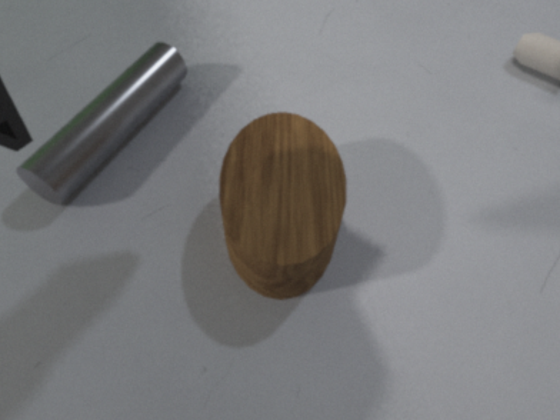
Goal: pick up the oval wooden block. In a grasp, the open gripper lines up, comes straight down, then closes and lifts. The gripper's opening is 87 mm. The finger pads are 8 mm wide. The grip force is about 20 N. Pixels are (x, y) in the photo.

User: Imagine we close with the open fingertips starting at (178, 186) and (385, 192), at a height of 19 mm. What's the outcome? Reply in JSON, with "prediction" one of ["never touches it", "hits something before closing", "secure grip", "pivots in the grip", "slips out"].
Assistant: {"prediction": "secure grip"}
